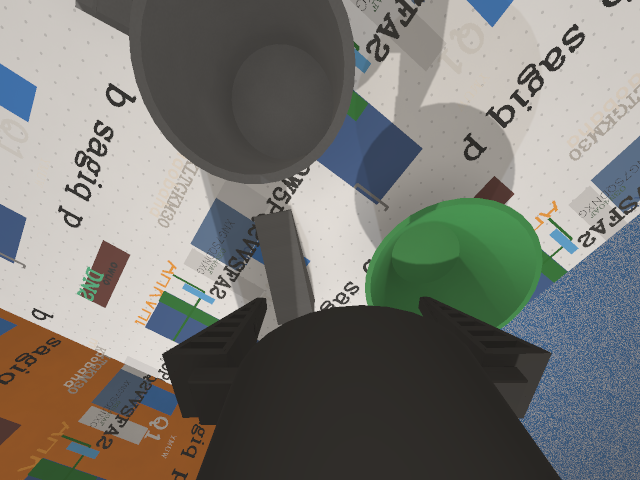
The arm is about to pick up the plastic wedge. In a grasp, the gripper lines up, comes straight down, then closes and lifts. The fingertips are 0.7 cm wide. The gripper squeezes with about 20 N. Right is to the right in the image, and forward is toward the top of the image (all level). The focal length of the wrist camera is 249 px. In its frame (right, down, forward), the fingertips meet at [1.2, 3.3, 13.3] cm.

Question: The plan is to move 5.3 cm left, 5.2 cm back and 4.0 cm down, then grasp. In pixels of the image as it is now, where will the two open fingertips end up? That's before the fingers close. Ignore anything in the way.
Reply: [214, 328] and [320, 327]

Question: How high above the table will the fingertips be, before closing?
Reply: 3.1 cm

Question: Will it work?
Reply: No.

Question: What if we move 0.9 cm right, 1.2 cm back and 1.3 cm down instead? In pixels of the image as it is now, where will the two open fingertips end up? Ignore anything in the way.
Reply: [287, 306] and [423, 306]

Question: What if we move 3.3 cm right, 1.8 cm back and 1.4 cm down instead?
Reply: [328, 314] and [460, 313]

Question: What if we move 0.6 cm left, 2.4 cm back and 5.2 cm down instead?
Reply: [275, 287] and [381, 287]

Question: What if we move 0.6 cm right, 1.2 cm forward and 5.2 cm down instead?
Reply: [288, 244] and [402, 243]

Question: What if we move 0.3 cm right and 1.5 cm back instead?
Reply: [273, 324] and [420, 324]

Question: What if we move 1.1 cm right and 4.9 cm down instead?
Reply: [296, 261] and [409, 260]

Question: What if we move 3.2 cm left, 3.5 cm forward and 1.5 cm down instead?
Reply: [209, 232] and [359, 231]

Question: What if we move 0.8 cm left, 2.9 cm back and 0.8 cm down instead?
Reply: [260, 335] and [394, 334]
